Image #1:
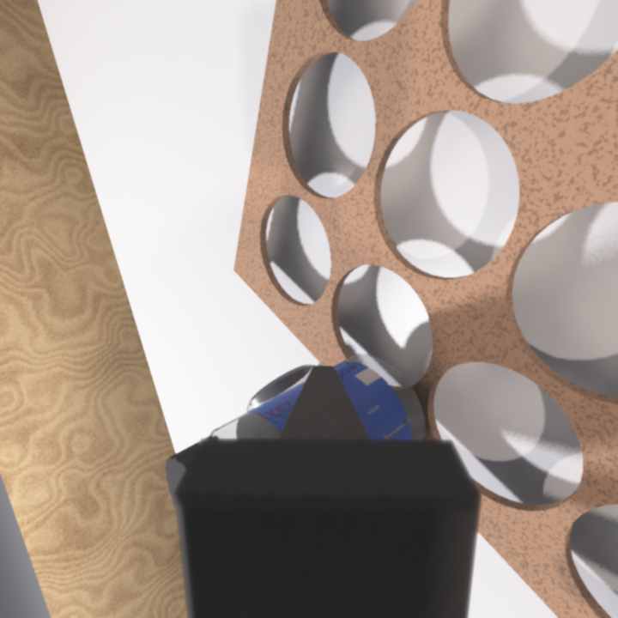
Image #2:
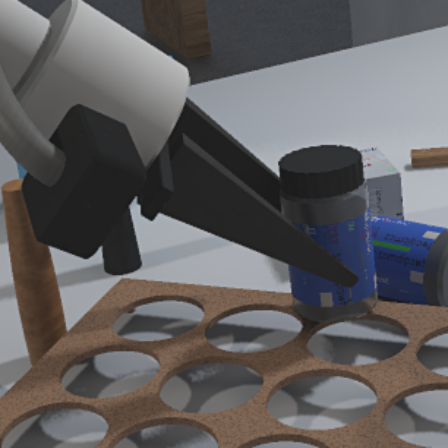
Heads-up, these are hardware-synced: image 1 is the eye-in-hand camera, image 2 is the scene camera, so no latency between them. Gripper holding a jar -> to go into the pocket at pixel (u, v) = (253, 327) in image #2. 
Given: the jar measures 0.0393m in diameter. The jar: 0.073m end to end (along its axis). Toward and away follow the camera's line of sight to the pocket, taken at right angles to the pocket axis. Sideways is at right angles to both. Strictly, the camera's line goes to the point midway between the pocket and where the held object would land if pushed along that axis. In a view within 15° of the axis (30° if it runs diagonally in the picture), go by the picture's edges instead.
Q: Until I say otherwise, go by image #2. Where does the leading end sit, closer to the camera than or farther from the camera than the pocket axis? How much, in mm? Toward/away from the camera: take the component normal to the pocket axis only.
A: farther, 6.3 mm

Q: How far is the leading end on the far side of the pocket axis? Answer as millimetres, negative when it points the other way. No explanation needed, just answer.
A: 6.3

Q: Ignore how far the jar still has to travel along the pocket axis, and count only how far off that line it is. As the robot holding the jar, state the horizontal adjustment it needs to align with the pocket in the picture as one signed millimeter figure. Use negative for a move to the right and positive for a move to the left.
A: +39.1 mm

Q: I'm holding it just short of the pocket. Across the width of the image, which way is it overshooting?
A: To the right.

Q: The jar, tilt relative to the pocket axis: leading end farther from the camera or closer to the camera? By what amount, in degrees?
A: closer, 2.3 degrees

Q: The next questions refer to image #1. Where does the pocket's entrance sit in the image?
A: [494, 436]

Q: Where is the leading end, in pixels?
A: [381, 403]

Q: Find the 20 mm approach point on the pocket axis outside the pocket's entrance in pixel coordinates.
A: [457, 469]

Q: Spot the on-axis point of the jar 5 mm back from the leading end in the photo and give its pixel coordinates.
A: [372, 409]

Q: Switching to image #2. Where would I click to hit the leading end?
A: [335, 305]

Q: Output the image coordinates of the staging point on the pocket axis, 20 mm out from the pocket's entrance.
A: [248, 289]

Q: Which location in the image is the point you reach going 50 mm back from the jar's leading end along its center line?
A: [324, 205]

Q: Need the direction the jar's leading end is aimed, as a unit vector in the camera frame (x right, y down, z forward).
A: [0.15, 0.94, 0.31]

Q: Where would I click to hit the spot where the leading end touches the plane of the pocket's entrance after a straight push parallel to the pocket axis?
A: [336, 312]

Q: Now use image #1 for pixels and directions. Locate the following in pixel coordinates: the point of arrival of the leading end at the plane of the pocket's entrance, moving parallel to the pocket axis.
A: [388, 399]

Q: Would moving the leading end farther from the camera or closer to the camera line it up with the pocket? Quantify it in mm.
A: closer, 28.0 mm

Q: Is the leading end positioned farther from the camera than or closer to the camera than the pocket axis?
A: farther
